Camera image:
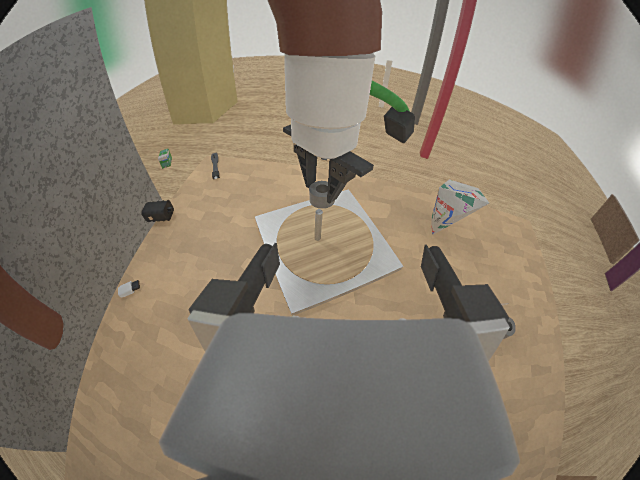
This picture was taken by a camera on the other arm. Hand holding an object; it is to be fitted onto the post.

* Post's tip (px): (319, 210)
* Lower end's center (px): (322, 200)
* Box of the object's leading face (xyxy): [309, 192, 334, 208]
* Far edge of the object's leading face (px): (322, 192)
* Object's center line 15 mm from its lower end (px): (322, 189)
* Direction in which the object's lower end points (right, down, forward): [0.00, 0.63, 0.78]
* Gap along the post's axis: 16 mm
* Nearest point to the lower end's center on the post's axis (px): (319, 200)
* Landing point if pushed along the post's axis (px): (321, 210)
